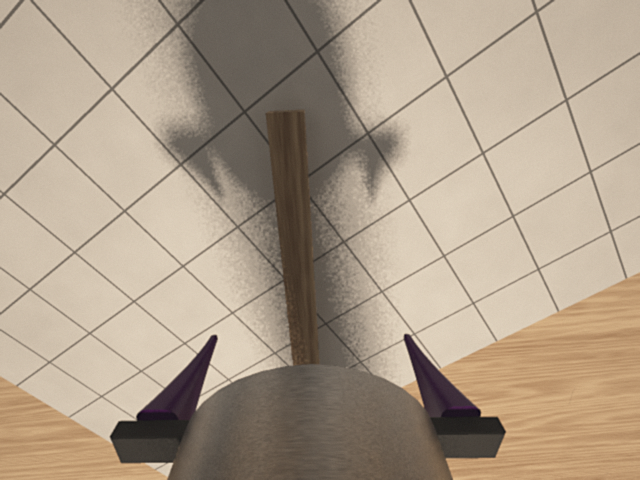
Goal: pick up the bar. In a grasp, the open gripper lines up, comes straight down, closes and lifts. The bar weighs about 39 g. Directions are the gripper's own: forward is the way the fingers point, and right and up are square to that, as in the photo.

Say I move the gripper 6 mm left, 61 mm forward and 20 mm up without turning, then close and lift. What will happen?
It's held firmly, and lifts cleanly.

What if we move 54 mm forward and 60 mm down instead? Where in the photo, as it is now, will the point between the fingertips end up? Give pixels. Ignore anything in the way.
(311, 347)

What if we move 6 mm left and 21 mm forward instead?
(299, 308)

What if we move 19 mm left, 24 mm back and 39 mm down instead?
(268, 443)

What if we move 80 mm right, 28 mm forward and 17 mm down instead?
(452, 324)

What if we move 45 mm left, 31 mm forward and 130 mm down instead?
(248, 445)

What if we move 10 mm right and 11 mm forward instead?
(331, 320)

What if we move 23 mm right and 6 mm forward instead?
(359, 328)

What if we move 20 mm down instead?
(311, 369)
